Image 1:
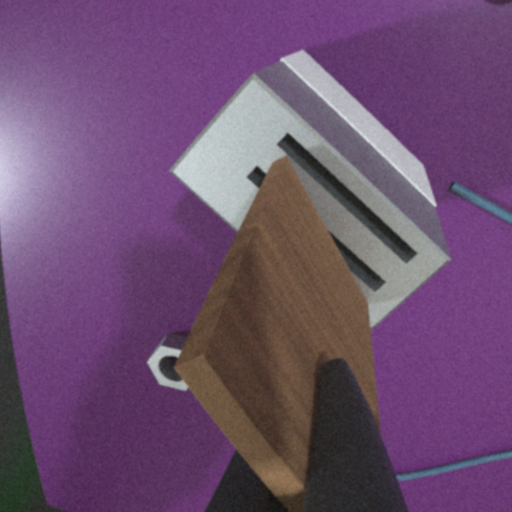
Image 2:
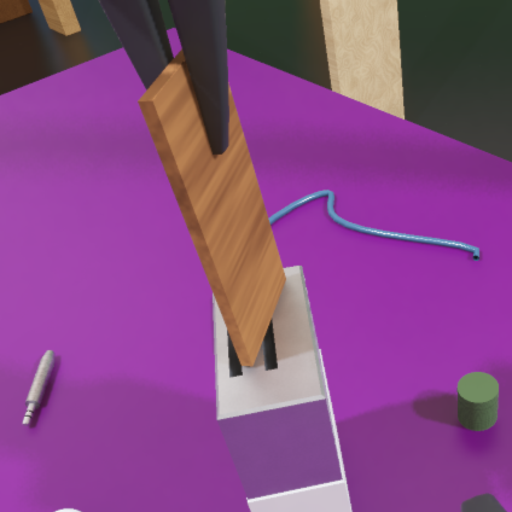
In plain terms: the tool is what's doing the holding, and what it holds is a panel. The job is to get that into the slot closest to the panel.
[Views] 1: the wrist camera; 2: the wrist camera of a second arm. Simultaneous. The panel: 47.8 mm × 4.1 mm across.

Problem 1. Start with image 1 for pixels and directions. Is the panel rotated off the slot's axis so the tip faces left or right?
Left
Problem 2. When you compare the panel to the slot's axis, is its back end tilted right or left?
Right
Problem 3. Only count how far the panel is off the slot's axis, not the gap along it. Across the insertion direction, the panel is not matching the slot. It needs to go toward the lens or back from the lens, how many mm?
Toward the lens, 0.7 mm.
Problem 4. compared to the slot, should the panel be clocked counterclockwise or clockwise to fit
counterclockwise
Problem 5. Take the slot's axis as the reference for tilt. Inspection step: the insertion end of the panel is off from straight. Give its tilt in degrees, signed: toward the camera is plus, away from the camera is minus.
-2°
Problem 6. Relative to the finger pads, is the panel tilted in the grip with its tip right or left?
Left
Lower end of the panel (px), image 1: [322, 235]
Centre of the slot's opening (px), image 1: [317, 231]
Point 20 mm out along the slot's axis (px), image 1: [310, 260]
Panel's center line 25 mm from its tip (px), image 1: [318, 272]
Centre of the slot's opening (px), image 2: [266, 324]
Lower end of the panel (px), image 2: [265, 320]
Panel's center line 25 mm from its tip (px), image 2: [247, 266]
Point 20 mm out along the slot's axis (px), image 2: [255, 282]
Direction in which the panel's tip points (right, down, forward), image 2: [0.10, 0.70, 0.71]
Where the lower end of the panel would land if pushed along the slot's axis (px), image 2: [265, 321]
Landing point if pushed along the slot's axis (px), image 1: [322, 234]
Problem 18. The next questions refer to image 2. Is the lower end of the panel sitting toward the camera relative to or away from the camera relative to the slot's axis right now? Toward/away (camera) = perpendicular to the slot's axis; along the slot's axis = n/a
Away
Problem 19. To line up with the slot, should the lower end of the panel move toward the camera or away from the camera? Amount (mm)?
1.6 mm toward
